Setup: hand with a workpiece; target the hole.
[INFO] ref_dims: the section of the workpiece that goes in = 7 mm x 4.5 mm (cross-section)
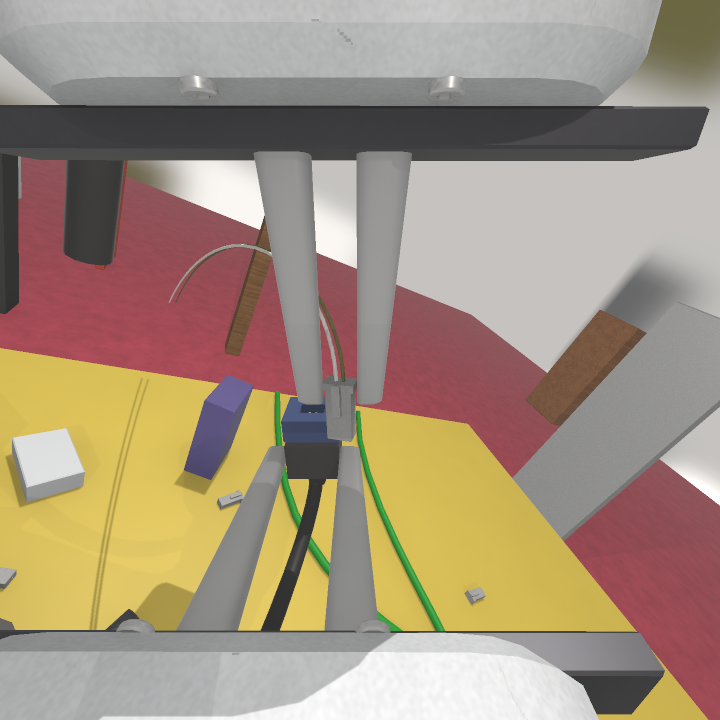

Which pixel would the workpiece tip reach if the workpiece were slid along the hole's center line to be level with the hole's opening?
(341, 437)
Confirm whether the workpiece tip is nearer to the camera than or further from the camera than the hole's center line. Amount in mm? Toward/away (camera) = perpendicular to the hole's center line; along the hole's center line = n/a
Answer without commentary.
nearer, 16 mm
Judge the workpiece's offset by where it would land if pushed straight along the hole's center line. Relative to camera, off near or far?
Near
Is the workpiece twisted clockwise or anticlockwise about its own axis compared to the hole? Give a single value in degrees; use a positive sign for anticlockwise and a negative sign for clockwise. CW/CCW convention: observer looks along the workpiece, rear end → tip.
-15
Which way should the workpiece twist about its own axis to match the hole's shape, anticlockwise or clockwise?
anticlockwise
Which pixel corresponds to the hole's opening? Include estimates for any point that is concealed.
(312, 408)
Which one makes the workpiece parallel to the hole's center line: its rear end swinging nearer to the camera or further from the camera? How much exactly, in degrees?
nearer, 3 deg
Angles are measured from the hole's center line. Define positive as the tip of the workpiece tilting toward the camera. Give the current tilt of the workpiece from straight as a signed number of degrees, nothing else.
3
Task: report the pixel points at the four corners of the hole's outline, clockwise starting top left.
(301, 404), (325, 404), (324, 413), (299, 413)
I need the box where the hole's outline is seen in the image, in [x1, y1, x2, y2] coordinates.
[299, 404, 325, 413]
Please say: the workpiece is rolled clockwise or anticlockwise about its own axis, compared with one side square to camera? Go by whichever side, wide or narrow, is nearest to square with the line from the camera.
clockwise
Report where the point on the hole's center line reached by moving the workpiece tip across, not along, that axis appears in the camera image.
(312, 407)
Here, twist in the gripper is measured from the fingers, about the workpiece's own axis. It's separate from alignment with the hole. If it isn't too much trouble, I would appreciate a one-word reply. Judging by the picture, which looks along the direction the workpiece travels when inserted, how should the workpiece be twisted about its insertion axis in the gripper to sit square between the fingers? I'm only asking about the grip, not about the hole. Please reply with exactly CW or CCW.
CCW
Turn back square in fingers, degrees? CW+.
-16°
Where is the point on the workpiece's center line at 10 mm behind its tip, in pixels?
(340, 404)
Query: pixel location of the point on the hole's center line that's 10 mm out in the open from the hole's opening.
(310, 380)
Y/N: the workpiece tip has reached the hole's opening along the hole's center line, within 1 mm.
yes
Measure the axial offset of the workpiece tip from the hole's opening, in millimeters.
0 mm
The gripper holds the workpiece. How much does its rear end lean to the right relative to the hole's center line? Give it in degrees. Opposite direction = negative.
0
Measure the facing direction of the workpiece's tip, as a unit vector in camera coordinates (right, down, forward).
[0.01, 0.93, 0.37]
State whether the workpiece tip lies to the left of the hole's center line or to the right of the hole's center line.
right
